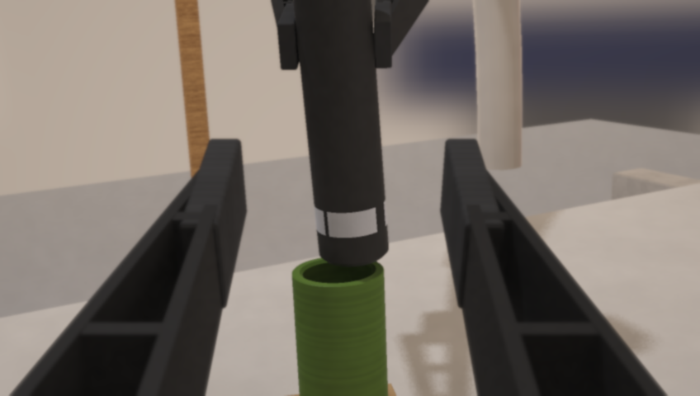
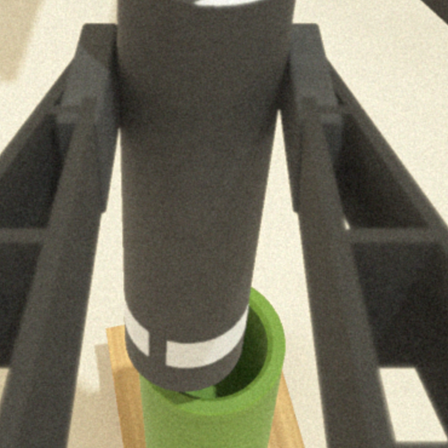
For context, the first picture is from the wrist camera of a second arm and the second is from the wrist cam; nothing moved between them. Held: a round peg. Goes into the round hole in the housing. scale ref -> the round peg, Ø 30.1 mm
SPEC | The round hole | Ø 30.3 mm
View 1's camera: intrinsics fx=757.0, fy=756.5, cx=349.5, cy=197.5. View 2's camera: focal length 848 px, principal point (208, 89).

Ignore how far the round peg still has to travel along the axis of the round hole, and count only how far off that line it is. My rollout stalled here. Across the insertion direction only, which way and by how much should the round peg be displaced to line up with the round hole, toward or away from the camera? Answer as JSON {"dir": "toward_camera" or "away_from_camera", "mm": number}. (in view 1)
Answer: {"dir": "toward_camera", "mm": 2.5}
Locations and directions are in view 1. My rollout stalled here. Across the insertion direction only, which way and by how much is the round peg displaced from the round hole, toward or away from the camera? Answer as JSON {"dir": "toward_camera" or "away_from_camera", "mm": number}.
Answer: {"dir": "away_from_camera", "mm": 2.5}
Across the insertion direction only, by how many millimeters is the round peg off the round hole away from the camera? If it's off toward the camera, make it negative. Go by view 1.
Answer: +2.5 mm
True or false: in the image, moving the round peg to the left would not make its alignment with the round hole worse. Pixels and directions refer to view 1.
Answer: True
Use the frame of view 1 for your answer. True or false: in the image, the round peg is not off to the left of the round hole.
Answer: True
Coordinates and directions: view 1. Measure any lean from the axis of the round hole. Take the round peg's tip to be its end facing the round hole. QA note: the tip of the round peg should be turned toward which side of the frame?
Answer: Left
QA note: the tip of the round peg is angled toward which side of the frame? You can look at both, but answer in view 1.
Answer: Right
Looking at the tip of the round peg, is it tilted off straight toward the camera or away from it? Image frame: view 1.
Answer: Away
